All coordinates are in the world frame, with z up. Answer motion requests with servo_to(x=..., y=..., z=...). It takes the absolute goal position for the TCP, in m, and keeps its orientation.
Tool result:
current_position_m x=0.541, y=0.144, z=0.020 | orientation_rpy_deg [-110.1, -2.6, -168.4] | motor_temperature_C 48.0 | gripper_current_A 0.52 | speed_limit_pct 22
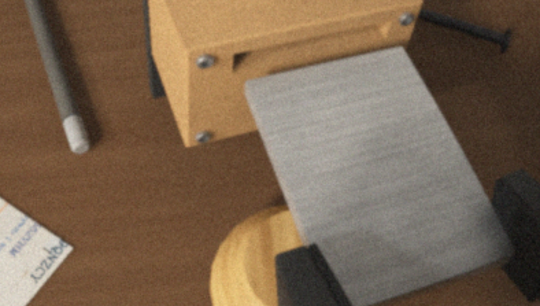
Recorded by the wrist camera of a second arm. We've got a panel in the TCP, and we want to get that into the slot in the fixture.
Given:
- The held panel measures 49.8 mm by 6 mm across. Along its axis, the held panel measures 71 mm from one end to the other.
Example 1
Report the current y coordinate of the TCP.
0.144
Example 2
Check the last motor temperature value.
48.0 C
